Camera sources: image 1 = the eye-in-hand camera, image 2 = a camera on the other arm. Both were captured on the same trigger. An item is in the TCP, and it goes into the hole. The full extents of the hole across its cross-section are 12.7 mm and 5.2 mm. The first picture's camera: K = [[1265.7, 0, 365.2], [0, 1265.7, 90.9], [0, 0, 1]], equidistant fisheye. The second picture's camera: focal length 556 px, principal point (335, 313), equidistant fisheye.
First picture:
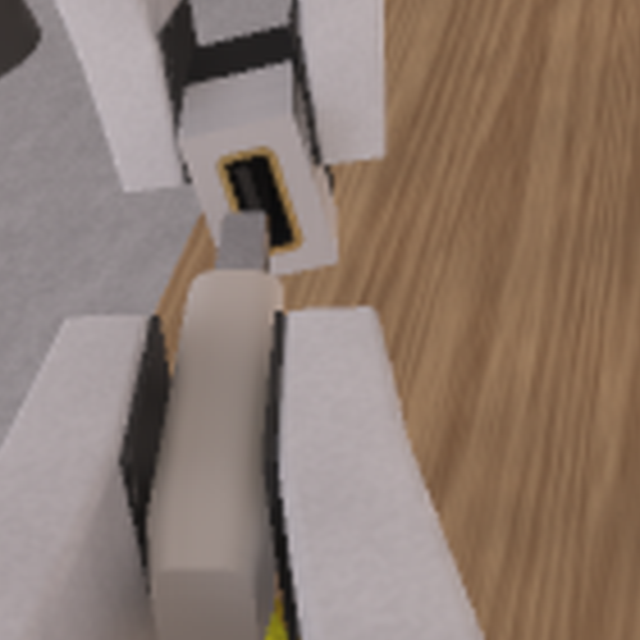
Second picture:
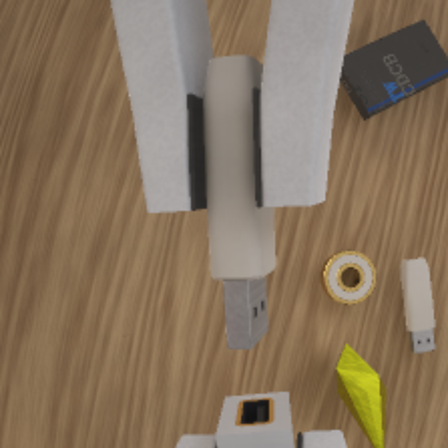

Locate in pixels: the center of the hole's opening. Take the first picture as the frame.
(260, 203)
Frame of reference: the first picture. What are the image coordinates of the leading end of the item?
(248, 261)
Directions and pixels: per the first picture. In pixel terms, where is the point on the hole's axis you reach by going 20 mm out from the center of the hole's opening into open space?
(258, 310)
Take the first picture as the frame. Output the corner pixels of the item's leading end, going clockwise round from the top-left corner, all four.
(223, 212), (267, 212), (272, 308), (230, 308)
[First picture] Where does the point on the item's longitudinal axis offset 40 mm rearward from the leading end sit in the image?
(215, 538)
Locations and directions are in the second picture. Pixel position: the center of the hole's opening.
(255, 411)
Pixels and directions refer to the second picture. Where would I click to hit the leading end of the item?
(248, 340)
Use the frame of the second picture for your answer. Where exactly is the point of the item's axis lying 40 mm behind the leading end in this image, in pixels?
(238, 112)
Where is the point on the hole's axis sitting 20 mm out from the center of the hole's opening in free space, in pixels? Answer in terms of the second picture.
(244, 307)
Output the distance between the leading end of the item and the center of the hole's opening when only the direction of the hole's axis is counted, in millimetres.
15 mm
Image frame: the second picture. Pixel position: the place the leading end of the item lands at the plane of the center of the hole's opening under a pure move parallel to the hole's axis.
(257, 415)
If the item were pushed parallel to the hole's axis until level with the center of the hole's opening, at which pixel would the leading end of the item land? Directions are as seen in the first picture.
(250, 187)
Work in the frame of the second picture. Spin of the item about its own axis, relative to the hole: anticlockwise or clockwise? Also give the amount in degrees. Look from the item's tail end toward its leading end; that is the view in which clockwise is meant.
Clockwise, 13°
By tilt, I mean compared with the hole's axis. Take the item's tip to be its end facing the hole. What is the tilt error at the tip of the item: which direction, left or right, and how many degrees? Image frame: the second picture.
Left, 2°
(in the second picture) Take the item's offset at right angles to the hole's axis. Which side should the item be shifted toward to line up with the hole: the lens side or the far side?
the far side
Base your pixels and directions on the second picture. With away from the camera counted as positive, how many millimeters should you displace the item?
2 mm
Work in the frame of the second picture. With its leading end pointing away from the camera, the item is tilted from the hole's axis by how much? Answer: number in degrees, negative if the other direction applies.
3
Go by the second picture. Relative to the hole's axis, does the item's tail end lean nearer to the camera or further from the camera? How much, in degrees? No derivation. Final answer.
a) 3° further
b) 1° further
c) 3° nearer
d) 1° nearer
c
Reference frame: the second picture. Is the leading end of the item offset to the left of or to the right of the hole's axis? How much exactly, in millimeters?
0 mm
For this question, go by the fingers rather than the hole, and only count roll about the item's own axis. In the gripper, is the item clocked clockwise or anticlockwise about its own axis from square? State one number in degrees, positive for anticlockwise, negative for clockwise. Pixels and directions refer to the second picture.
-3
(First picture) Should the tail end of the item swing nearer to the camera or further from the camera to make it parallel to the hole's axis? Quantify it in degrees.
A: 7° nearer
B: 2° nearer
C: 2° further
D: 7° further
C
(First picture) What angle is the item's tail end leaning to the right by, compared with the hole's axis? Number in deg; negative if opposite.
-3
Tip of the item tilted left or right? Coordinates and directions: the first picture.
Right
